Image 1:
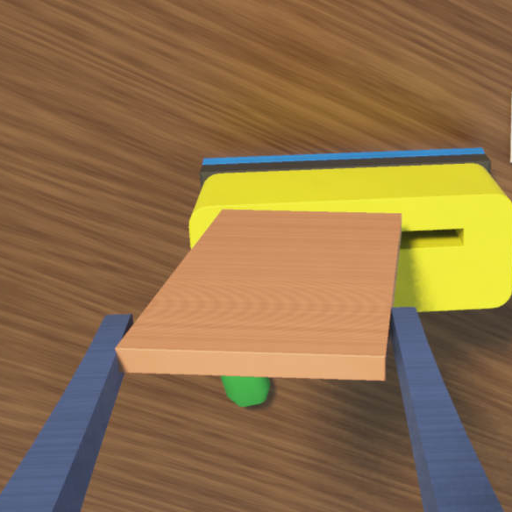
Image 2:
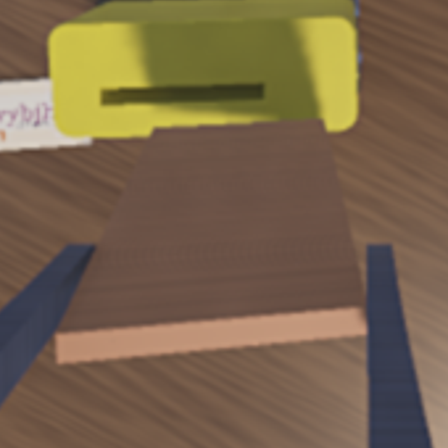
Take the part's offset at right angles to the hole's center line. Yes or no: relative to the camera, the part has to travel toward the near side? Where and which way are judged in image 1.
No
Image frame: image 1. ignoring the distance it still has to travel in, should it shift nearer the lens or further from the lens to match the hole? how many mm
further from the lens, 12 mm
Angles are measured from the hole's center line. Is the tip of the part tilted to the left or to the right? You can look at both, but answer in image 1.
The tip is tilted to the right.
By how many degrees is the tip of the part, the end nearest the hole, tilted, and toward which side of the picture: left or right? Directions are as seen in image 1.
8° to the right
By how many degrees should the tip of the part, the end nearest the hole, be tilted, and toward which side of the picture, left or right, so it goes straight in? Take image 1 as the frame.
8° to the left
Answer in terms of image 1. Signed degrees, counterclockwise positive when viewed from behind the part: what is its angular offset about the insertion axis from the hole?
-2
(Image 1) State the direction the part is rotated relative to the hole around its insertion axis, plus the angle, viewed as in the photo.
clockwise, 2°
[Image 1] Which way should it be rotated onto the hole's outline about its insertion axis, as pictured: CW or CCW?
CCW
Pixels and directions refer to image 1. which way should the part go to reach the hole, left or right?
right
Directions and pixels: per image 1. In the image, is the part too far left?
Yes
